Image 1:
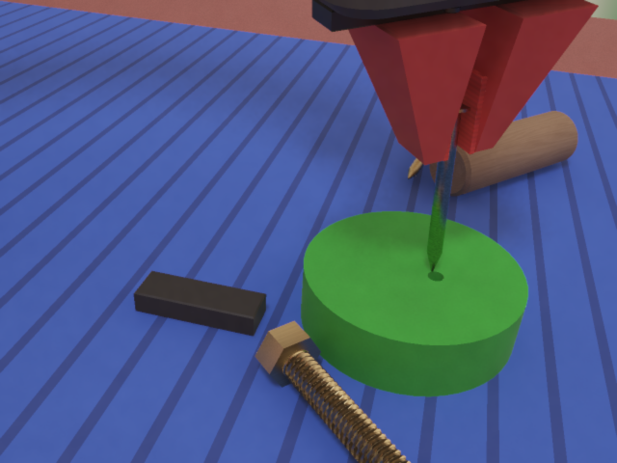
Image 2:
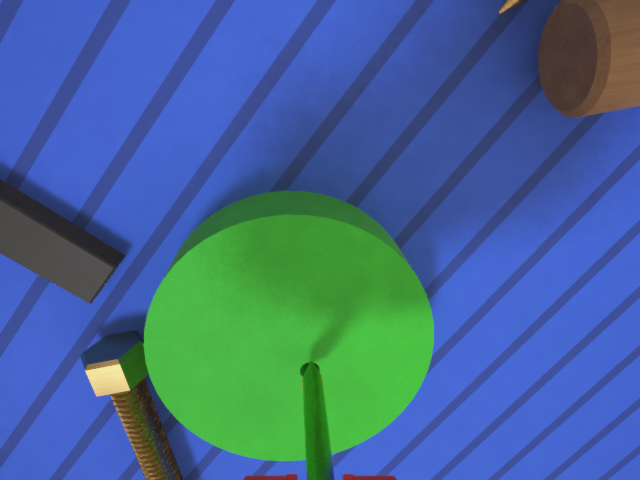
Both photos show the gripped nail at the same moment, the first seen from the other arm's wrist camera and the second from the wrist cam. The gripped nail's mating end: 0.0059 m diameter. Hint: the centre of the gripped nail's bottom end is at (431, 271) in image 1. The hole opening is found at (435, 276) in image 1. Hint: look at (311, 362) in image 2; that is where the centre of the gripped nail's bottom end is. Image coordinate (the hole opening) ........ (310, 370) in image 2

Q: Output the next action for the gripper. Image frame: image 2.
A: Swing the gripped nail's back end 4 degrees away from the viewer, pivoting on its tip. Shift the gripped nail 1 mm to the left and 3 mm away from the viewer. Then push it straight in.
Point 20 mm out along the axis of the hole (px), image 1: (444, 232)
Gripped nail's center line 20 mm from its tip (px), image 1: (437, 226)
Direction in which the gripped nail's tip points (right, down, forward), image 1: [-0.01, 0.87, 0.50]
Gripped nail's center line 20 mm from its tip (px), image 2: (314, 404)
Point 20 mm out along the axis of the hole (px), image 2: (314, 417)
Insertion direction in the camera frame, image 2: [-0.08, -0.36, 0.93]
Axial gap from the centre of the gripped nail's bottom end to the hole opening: 0 mm
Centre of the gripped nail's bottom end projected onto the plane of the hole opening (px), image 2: (311, 362)
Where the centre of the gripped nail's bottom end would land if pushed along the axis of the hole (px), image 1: (431, 271)
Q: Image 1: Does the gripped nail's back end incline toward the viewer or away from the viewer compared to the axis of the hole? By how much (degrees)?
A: 2 degrees away
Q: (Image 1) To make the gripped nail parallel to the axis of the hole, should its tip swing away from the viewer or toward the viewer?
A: Away
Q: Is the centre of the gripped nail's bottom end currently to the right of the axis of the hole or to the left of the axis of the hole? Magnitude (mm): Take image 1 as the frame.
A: 2 mm left
